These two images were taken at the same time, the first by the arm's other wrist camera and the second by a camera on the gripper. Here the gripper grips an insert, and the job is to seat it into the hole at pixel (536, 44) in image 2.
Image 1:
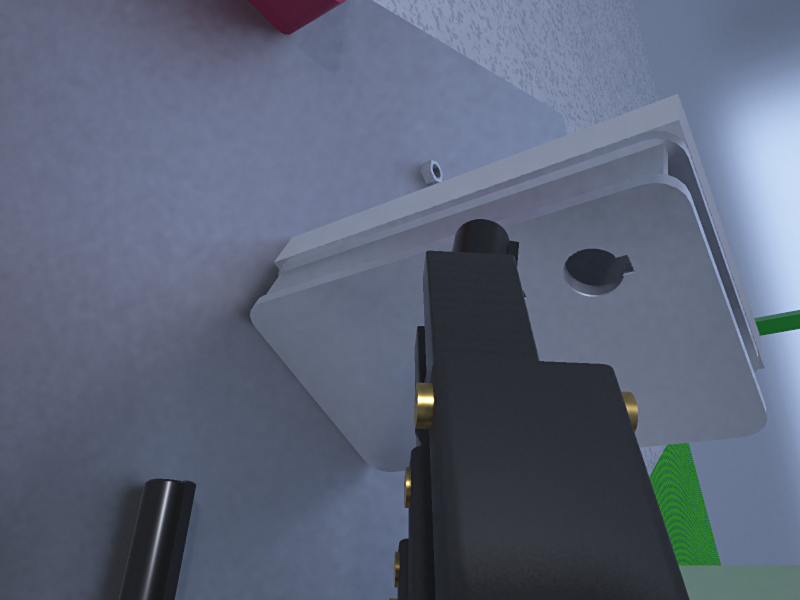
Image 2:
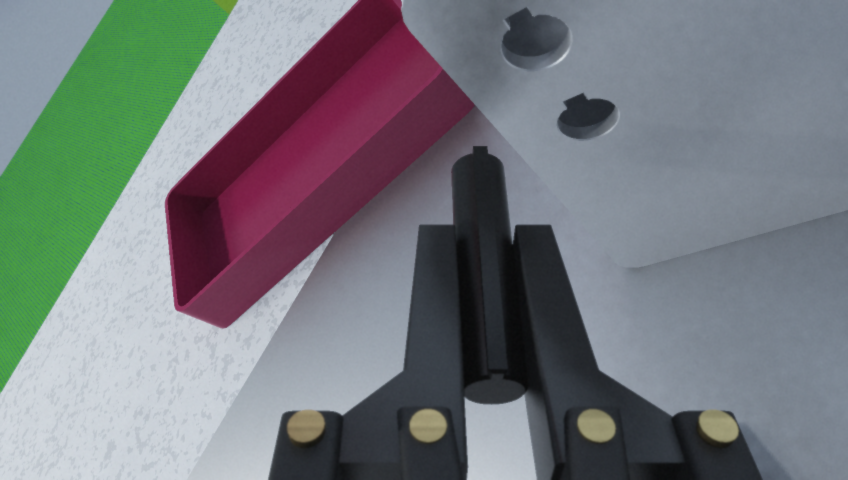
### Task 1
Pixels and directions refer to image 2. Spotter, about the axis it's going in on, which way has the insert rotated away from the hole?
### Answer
Clockwise
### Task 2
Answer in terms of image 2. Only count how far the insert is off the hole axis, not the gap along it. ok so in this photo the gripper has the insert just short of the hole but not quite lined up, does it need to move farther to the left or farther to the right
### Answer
farther to the right
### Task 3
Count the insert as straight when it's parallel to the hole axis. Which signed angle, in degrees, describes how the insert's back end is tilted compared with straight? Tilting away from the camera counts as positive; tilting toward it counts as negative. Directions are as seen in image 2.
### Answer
-6°
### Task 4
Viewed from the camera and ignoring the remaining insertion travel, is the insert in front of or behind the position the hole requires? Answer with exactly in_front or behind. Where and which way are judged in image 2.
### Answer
behind
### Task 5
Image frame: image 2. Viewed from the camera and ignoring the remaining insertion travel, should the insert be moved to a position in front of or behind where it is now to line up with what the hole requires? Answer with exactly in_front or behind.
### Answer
in_front
